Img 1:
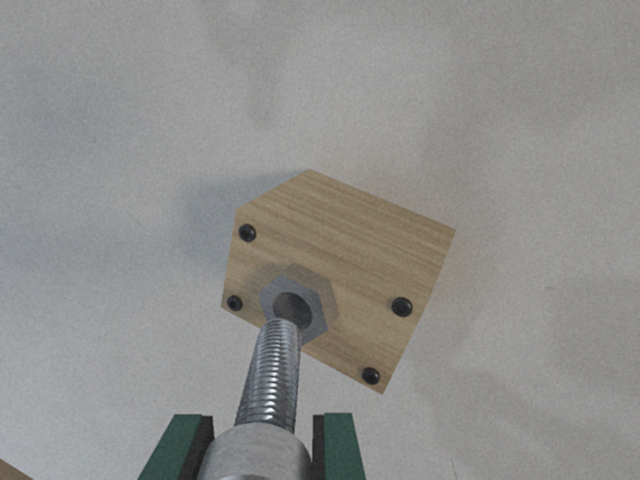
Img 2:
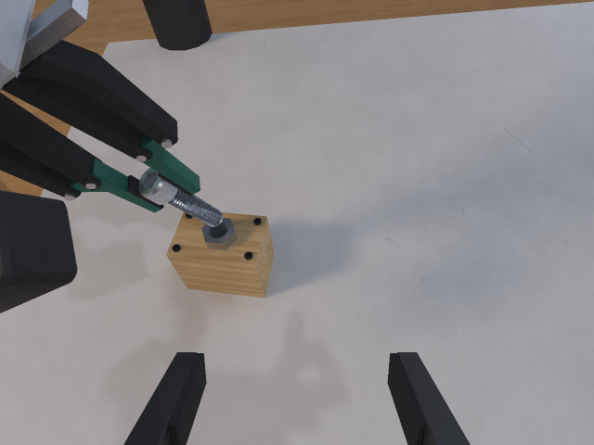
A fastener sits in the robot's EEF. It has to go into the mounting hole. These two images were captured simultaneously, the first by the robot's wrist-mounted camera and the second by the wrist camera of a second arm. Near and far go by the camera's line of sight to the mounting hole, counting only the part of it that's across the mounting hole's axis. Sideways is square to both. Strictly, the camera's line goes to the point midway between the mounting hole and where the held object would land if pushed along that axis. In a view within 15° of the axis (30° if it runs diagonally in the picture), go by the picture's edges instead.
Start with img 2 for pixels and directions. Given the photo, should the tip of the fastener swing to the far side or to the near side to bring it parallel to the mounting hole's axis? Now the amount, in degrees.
near side, 1°
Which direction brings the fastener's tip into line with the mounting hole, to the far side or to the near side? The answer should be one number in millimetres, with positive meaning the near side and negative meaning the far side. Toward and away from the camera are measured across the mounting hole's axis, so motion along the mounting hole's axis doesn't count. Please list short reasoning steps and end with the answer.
Img 2: tip at (215,219), mounting hole at (218,230)
Img 1: tip at (280,336), mounting hole at (292,311)
Let g be the gap along the axis, d the offset away from img 2's camera, and s the offset to the right in img 2
s ≈ 1.1 mm
In img 2 it looks 7.2 mm out along the axis: 0.61 g + 0.79 d = 7.2
In img 1 it looks 2.1 mm across the axis (right is positive): 0.79 d - 0.61 s = 2.1
Solving: g = 7.3 mm, d = 3.5 mm
So: 3.5
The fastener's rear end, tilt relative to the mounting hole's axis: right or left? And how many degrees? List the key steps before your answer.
Tip at (215,219)
50 mm back along its center line: (158,185)
If it were straight, that would be at (195,164)
The difference has a component of 41.9 px left
At about 1.91 px/mm, that's 41.9 / 1.91 = 21.9 mm
Its rear end leans asin(21.9 / 50) = 26° that way, so its tip points right
So: left, 26°
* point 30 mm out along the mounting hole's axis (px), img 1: (229,382)
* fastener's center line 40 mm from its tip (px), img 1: (261,448)
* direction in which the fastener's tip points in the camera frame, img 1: [-0.01, -0.28, 0.96]
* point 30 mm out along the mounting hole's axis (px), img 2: (207,201)
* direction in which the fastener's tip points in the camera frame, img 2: [0.44, 0.36, 0.82]
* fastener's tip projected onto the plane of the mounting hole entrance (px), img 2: (218,225)
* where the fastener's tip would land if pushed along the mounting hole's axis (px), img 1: (292,322)
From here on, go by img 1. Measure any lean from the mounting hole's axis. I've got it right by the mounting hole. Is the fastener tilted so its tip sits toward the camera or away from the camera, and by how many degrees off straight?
Tip away from the camera, 22°
